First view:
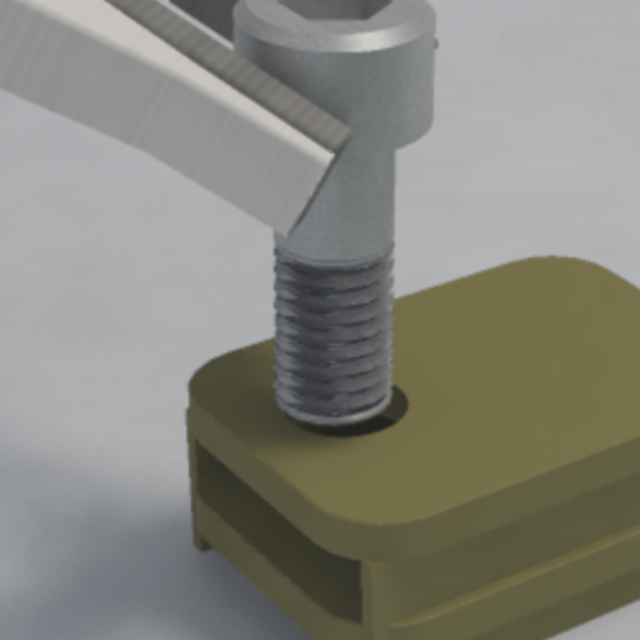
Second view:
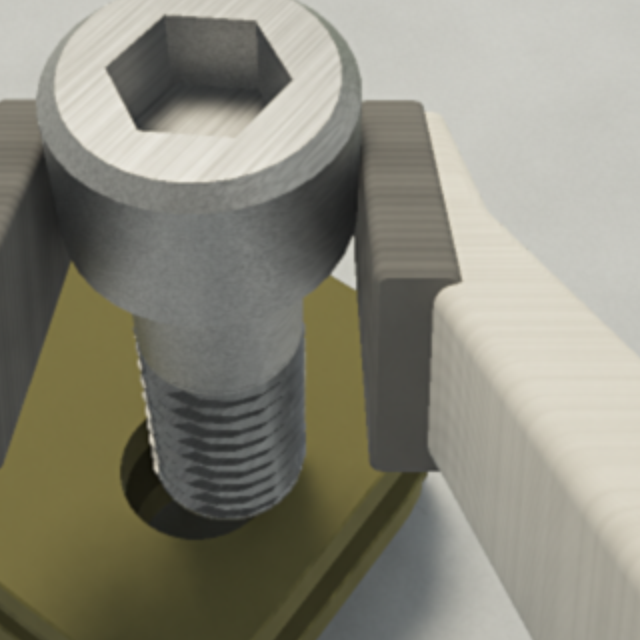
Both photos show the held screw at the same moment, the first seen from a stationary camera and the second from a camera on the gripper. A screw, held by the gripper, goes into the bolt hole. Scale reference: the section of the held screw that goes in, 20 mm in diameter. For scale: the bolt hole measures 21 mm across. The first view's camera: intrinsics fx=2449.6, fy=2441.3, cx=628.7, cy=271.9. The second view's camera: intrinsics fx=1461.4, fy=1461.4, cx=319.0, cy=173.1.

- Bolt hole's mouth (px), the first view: (346, 405)
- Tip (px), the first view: (333, 397)
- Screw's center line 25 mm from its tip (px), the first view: (334, 264)
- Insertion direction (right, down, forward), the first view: [-0.03, 0.89, 0.46]
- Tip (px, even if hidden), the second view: (230, 455)
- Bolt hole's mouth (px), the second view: (198, 466)
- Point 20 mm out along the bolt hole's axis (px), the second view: (190, 388)
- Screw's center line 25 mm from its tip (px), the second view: (221, 347)
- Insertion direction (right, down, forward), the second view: [-0.01, 0.63, 0.77]
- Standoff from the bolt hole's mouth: 3.9 mm
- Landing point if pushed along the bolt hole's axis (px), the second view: (231, 469)
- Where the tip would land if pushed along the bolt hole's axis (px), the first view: (334, 417)

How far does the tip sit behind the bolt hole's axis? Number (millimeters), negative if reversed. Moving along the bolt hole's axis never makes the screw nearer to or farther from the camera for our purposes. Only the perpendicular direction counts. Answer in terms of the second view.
-1.0

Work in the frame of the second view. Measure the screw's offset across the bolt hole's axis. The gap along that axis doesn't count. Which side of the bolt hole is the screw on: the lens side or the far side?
the lens side

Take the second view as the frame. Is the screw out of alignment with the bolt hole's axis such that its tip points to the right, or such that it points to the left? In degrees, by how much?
0.2° right

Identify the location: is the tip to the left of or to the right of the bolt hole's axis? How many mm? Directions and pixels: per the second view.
4.3 mm right

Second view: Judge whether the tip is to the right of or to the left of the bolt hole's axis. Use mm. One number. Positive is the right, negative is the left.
4.3

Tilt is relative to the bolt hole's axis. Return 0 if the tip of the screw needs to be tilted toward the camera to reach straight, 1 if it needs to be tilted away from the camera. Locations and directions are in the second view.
1

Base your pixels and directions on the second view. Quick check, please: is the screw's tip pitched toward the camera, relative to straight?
Yes
